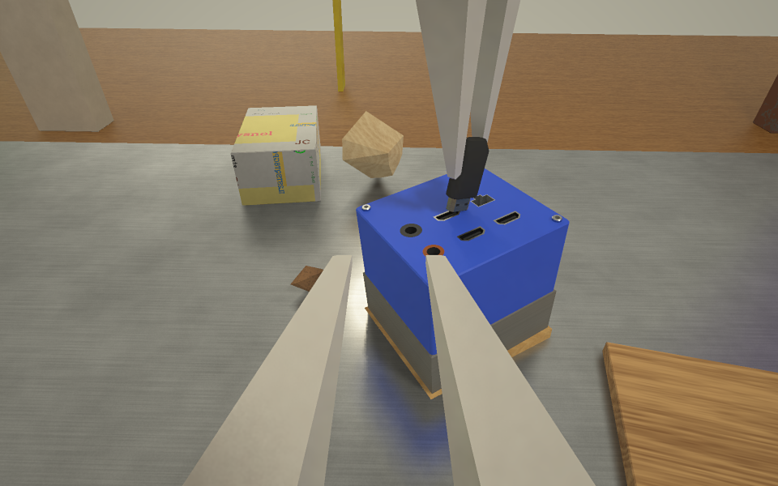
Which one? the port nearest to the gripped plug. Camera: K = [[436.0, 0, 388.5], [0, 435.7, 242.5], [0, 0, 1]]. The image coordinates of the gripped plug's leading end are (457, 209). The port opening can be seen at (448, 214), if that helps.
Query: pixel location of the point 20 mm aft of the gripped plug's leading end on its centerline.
(466, 177)

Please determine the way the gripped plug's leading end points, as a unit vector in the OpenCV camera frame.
[-0.15, 0.86, 0.50]

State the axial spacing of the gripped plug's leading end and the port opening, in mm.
2.0

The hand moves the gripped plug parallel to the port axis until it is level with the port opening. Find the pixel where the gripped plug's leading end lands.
(457, 212)

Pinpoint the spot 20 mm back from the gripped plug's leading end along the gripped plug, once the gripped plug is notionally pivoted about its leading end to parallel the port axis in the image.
(458, 179)

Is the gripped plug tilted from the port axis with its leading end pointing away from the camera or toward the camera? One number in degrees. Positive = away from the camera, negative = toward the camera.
-11

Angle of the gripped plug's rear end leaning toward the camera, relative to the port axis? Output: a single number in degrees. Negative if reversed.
-11

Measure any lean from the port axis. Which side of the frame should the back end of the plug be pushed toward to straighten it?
Left

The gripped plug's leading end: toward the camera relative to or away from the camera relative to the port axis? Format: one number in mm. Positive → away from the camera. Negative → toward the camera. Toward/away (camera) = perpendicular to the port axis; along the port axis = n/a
+2.6

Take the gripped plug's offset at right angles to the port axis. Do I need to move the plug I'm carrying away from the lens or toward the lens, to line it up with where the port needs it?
I need to move it toward the lens.
